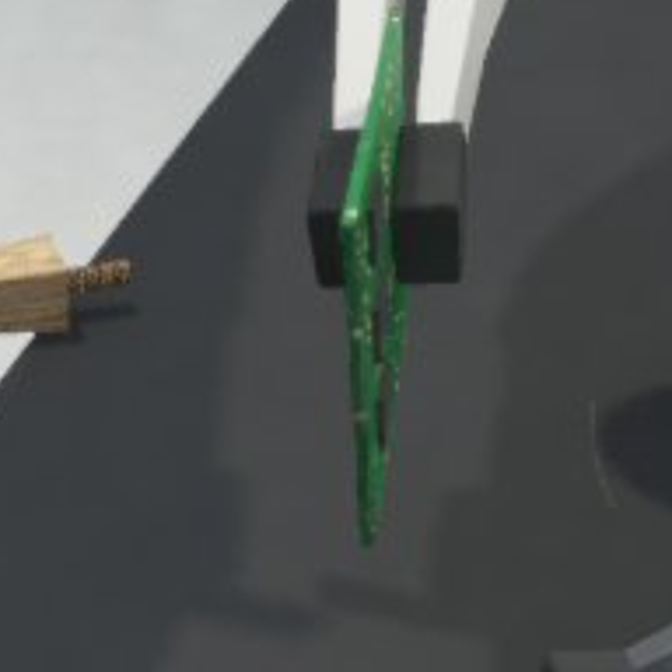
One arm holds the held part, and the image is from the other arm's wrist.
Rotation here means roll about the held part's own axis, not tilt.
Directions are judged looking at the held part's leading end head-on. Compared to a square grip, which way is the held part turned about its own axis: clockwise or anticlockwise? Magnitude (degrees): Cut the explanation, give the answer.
Clockwise, 2 degrees
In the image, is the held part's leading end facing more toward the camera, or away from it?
Toward
